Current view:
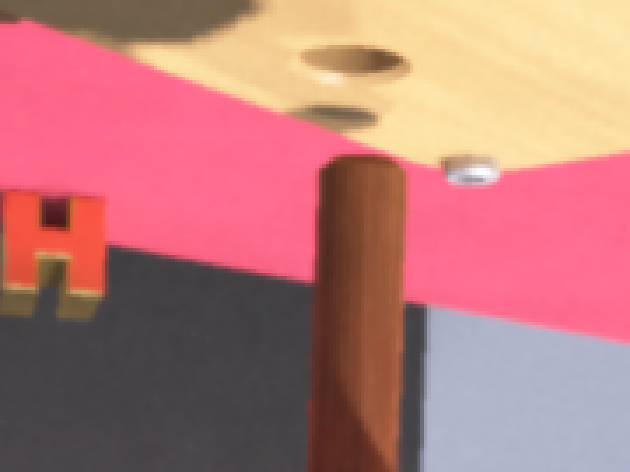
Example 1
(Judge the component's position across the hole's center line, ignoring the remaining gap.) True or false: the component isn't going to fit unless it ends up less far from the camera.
True
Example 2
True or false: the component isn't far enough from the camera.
False
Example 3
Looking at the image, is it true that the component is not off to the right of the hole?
No
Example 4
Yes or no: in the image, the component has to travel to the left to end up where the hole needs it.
Yes
